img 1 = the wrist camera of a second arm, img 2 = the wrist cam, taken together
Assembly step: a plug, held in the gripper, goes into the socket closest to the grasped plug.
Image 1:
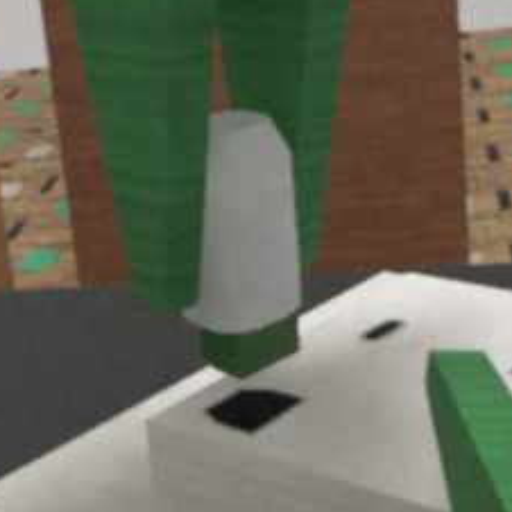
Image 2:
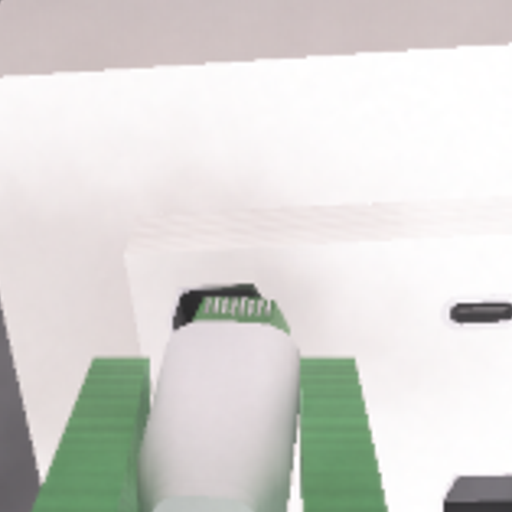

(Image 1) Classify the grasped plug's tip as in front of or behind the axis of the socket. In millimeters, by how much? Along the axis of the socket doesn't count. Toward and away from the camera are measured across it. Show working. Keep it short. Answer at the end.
Image 1: leading end at x=246, y=357, socket at x=250, y=407
Image 2: leading end at x=240, y=331, socket at x=221, y=324
Let g be the gap along the axis, d the offset away from image 1's camera, and s the offset to the right in image 1
s ≈ 0.2 mm
In image 1 it looks 8.0 mm out along the axis: 0.91 g + 0.42 d = 8.0
In image 2 it looks 0.5 mm out along the axis: 0.55 g - 0.71 d + 0.45 s = 0.5
Solving: g = 6.7 mm, d = 4.6 mm
Final answer: 4.6 mm behind

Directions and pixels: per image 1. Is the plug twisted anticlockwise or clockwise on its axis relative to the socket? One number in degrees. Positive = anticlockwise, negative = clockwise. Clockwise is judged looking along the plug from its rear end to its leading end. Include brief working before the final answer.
Across its leading end, its midline runs from x=216, y=371 to x=275, y=343
Matched to the socket, that would run from x=219, y=372 to x=272, y=342
So it's rolled about 6° clockwise
Final answer: -6

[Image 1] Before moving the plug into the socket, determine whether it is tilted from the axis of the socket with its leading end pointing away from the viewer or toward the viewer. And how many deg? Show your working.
Leading end at x=246, y=357
30 mm back along its center line: x=231, y=177
If it were straight, that would be at x=228, y=175
The difference has a component of 2.0 px toward the viewer
At about 1.82 px/mm, that's 2.0 / 1.82 = 1.1 mm
Its rear end leans asin(1.1 / 30) = 2° that way, so its leading end points away from the viewer
Final answer: 2° away
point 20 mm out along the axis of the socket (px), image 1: x=238, y=289
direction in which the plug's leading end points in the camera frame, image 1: [0.10, 0.92, 0.37]
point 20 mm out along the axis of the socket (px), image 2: x=205, y=410
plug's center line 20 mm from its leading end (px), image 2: x=223, y=426
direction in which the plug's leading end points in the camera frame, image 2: [0.08, -0.55, 0.83]
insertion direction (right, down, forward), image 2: [0.06, -0.52, 0.85]
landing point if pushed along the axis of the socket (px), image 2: x=244, y=304
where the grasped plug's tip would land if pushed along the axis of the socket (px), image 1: x=250, y=395

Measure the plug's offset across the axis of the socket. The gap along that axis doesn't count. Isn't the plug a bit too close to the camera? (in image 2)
Yes

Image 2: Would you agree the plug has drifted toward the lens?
Yes
